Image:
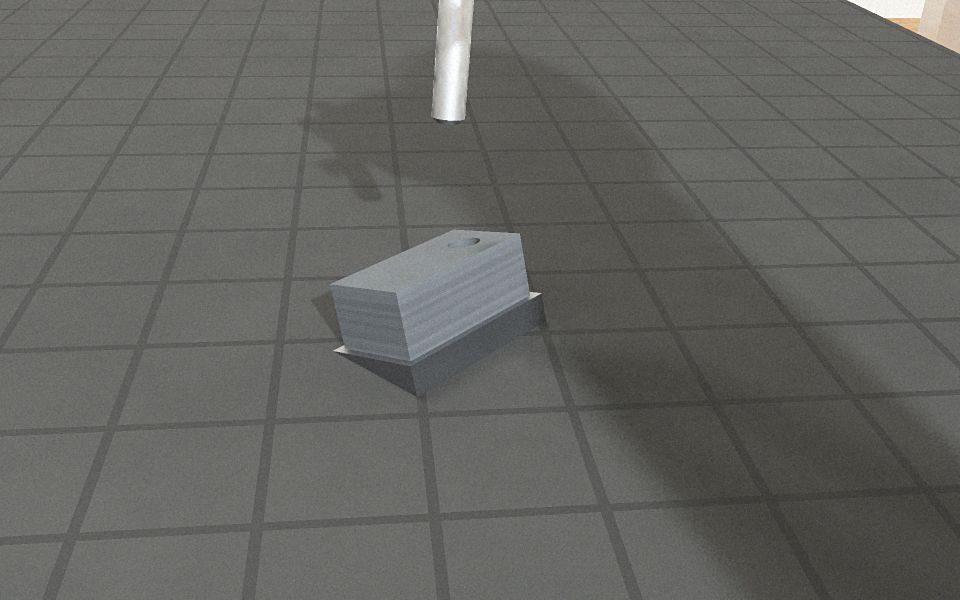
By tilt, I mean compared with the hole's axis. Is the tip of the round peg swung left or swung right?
It's swung left.
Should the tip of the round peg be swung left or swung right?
It should be swung right.
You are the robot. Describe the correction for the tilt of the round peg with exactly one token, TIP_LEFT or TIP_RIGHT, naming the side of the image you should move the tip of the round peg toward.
TIP_RIGHT
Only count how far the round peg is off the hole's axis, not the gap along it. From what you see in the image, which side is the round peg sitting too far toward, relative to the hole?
The right
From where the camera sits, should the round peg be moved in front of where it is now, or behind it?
behind
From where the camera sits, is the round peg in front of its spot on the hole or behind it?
in front
